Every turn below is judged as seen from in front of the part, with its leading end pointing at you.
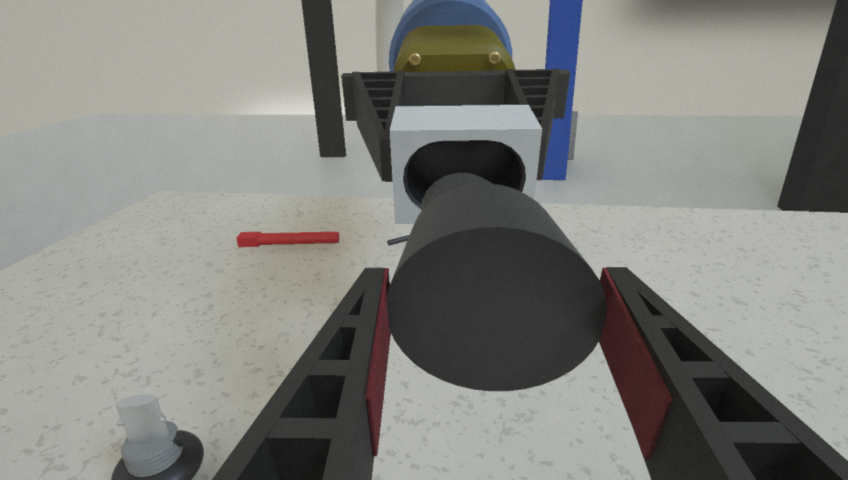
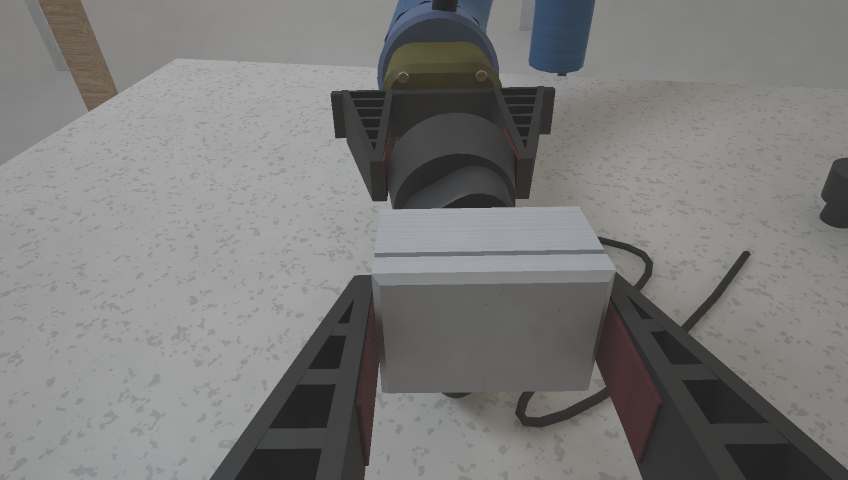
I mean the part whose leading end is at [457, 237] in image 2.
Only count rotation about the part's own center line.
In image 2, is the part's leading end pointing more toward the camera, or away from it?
toward

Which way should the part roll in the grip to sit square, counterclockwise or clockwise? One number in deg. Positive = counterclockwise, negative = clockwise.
-31
